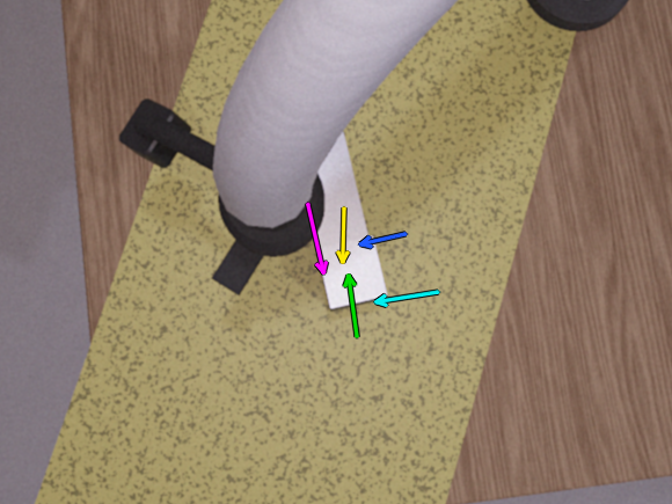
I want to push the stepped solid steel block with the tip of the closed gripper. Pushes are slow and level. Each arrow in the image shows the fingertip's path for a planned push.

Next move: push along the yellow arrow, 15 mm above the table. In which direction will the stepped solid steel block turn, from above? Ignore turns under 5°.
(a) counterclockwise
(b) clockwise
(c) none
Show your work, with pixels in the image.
The push goes from (344, 208) to (342, 261).
In the image, it goes mostly down.
The center of mass is at (343, 246).
The push's line passes through the center of mass.
Pushing down, through the center of mass, slides it with almost no turn.
Answer: c
